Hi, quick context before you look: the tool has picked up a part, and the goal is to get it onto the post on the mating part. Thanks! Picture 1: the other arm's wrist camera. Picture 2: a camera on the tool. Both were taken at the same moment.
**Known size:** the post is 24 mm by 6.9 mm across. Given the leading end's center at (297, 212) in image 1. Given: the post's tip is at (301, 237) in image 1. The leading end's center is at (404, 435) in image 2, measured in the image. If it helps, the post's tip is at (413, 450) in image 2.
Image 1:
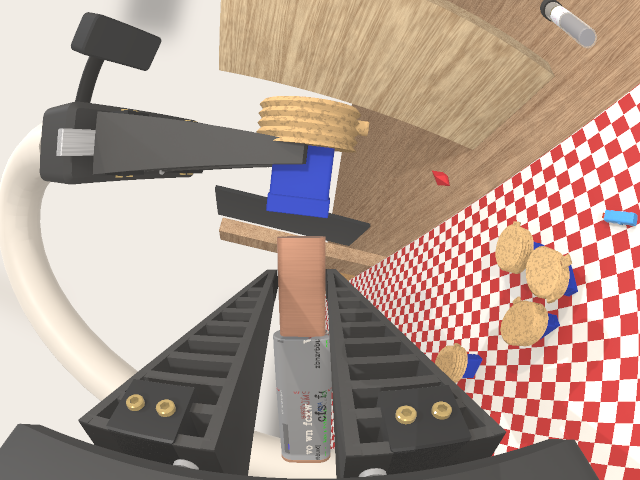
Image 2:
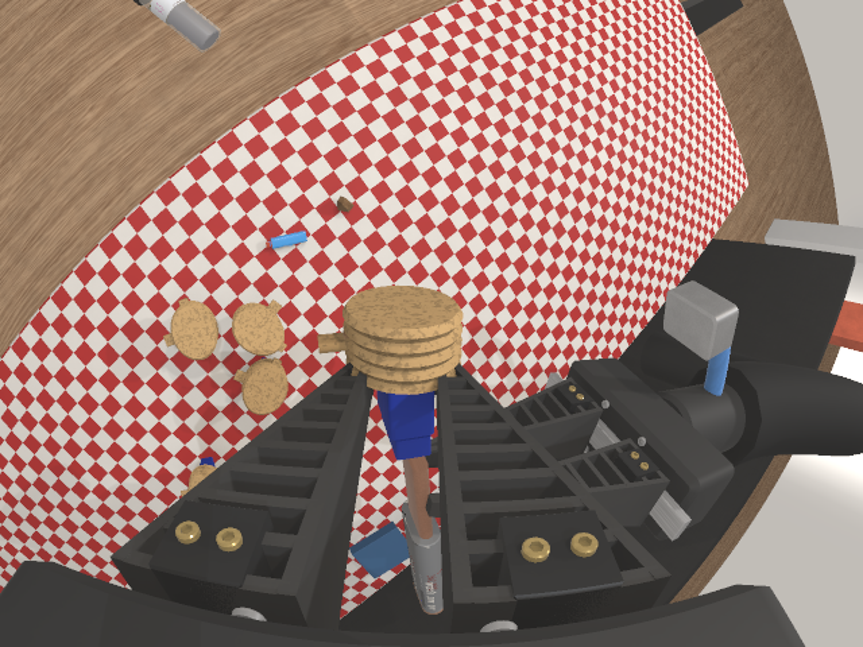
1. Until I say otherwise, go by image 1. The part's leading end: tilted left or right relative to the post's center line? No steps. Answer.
Left
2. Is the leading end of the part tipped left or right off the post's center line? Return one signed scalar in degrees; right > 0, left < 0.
-6.9
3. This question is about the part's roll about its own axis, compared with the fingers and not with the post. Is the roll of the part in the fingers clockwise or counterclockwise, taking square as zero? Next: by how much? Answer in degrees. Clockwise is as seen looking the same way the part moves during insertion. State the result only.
Counterclockwise, 15.3 degrees
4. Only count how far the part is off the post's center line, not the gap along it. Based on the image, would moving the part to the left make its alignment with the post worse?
Yes
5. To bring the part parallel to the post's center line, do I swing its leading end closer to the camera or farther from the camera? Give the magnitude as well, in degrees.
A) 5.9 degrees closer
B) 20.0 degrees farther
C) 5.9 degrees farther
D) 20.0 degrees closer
A
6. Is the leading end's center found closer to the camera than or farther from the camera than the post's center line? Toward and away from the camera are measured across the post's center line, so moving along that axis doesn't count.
Farther
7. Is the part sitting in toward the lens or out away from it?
out
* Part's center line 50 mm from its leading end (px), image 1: (309, 112)
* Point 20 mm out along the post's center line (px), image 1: (300, 196)
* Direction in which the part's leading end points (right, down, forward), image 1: [-0.12, 0.96, 0.23]
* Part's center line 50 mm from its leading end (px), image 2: (401, 315)
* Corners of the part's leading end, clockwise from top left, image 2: (381, 417), (411, 412), (431, 455), (396, 461)
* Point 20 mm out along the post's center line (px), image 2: (409, 415)
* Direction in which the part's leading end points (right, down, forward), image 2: [0.00, 0.93, 0.37]
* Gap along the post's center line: 12 mm
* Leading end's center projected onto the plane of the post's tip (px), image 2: (407, 455)
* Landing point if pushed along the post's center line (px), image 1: (298, 236)
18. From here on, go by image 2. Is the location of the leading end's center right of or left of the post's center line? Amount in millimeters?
Left, 3 mm
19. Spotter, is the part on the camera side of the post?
Yes
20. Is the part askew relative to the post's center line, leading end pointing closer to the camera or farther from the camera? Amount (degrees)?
Closer, 8.2 degrees
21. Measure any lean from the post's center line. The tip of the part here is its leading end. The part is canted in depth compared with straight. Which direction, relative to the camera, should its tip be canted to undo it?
Away from the camera
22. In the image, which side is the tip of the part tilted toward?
Left
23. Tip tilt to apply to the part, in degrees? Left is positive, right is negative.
-3.9°
